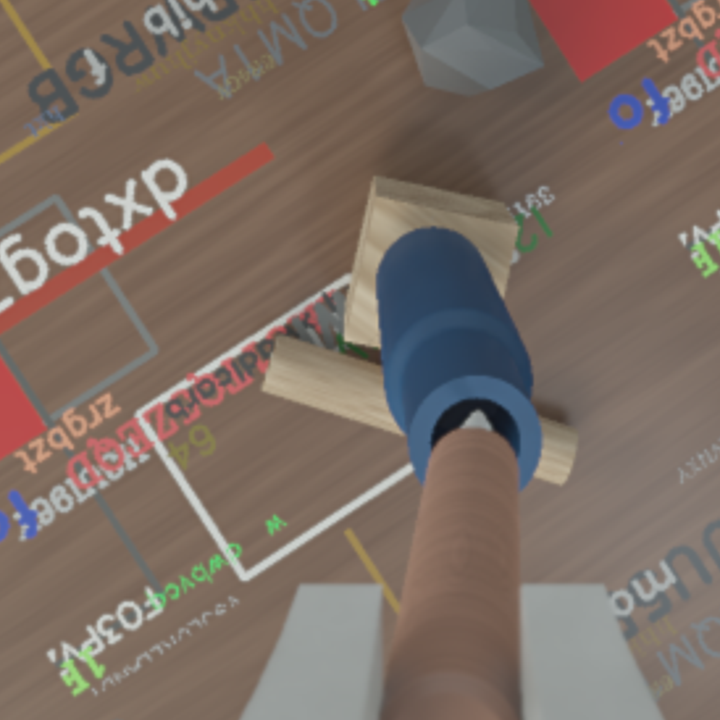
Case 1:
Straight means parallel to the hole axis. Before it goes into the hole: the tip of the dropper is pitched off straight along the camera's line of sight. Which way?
Away from the lens

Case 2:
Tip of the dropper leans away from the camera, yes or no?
Yes

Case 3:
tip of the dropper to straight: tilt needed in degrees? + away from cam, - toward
-5°

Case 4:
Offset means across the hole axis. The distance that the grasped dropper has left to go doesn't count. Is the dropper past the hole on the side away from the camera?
No

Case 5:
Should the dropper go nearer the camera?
No

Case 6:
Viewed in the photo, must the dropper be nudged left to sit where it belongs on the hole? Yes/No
Yes

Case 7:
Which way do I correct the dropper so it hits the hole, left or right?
left

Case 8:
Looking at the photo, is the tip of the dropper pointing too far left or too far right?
It's pointing too far right.

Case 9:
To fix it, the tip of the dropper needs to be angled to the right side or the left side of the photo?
It needs to be angled to the left side.

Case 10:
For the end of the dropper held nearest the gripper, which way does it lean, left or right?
left
